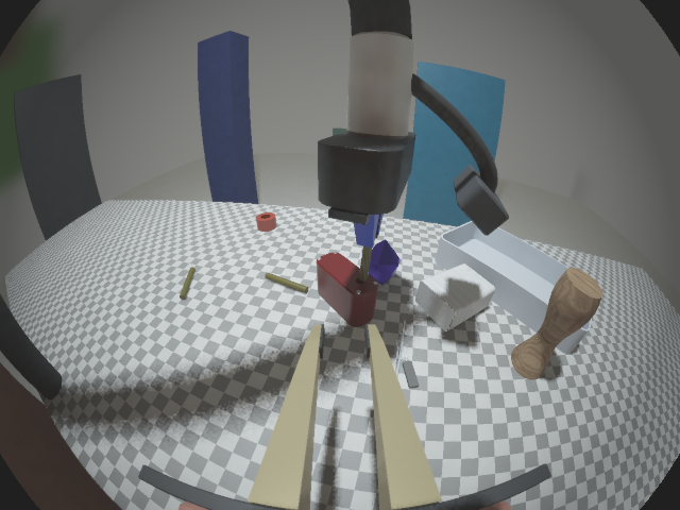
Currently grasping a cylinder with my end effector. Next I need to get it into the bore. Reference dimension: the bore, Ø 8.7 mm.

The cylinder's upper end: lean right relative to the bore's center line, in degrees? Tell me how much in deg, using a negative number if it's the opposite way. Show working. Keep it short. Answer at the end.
Lower end at (362, 279)
30 mm back along its center line: (366, 252)
If it were straight, that would be at (365, 252)
The difference has a component of 1.4 px right
At about 1.11 px/mm, that's 1.4 / 1.11 = 1.3 mm
Its upper end leans asin(1.3 / 30) = 2° that way, so its lower end points left
Final answer: 2
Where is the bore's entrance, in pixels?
(360, 281)
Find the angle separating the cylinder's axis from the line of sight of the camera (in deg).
54 degrees
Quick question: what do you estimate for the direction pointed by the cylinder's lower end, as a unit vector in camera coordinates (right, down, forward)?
[-0.07, 0.85, 0.52]
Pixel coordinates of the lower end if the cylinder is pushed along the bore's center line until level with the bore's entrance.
(362, 279)
